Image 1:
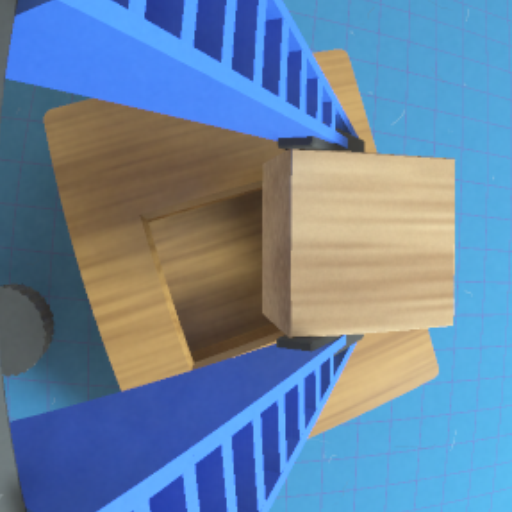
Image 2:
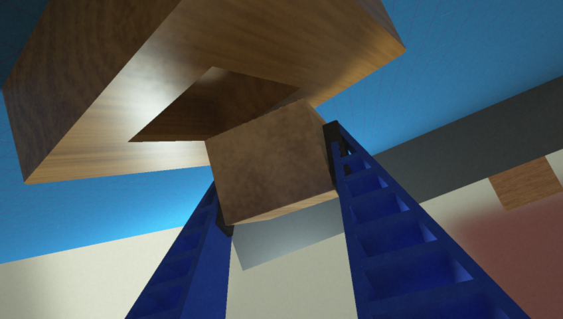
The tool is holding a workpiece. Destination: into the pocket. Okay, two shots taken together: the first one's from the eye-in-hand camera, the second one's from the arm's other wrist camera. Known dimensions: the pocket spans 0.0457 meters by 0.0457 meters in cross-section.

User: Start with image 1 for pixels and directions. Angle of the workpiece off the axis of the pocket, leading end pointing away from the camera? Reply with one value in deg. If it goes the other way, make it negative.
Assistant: +4
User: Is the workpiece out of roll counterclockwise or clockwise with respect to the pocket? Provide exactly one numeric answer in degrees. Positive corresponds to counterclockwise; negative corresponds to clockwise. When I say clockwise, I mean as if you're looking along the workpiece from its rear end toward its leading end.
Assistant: -17
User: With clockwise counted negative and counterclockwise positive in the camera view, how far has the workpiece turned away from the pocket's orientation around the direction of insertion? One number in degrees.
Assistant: -17°
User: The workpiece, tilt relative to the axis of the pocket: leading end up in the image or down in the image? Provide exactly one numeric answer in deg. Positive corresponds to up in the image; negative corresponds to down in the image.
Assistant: +4
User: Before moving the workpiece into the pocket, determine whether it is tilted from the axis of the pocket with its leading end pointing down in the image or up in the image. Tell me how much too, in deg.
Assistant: up, 4 degrees
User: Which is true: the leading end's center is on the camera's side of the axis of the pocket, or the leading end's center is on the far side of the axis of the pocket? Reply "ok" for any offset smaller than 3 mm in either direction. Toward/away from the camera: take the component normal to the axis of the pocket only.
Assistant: far side
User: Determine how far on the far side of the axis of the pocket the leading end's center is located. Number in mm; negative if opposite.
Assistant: +28.1
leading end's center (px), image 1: (332, 238)
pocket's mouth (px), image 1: (240, 270)
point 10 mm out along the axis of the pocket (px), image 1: (247, 271)
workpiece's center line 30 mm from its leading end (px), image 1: (368, 242)
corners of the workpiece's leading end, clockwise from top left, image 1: (262, 163), (398, 170), (396, 306), (261, 313)
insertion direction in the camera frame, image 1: [-0.44, 0.09, 0.89]
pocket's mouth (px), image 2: (219, 113)
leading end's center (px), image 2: (272, 131)
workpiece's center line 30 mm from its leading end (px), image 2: (291, 193)
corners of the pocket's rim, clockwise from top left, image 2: (134, 139), (213, 71), (294, 89), (222, 138)
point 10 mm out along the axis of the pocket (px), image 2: (227, 136)
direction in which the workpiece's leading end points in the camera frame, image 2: [-0.29, -0.93, 0.22]
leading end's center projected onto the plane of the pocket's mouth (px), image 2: (266, 116)
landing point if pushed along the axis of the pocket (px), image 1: (323, 239)
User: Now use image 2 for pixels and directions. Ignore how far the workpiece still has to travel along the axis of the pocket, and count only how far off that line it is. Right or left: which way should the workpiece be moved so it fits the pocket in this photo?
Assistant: left
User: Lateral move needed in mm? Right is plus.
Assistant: -18.1 mm
